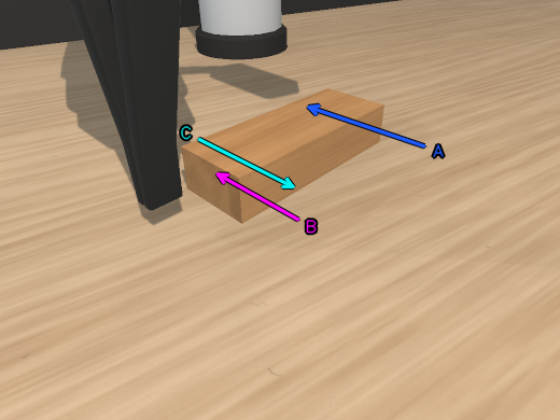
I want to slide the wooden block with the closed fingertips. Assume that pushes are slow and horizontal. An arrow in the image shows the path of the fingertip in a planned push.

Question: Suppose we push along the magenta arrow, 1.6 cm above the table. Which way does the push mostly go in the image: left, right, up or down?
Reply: left

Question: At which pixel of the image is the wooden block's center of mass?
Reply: [292, 143]

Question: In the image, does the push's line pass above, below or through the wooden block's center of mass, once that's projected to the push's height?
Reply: Below it

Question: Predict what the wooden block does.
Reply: It slides, and turns clockwise by about 15° (seen from above).
